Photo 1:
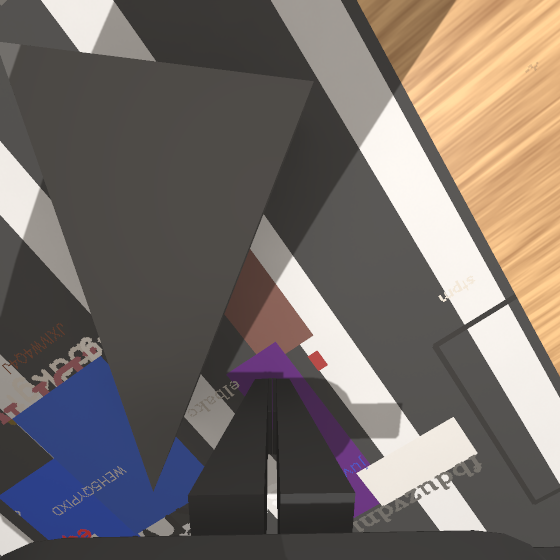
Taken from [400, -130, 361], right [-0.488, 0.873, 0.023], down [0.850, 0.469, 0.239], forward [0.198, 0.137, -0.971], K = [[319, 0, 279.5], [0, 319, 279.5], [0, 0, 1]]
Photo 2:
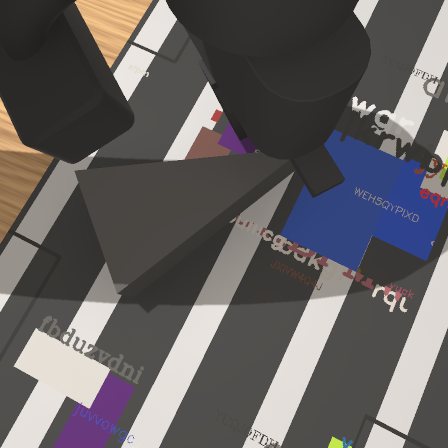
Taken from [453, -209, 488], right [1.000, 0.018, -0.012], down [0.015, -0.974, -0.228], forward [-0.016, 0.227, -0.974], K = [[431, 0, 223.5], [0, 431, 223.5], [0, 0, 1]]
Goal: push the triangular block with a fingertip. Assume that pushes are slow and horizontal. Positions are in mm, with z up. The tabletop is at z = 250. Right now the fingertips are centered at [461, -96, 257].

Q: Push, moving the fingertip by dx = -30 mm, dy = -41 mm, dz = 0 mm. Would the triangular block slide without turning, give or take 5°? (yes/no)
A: no

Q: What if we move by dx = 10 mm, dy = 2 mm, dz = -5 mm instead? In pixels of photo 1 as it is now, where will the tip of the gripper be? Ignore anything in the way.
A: [264, 411]
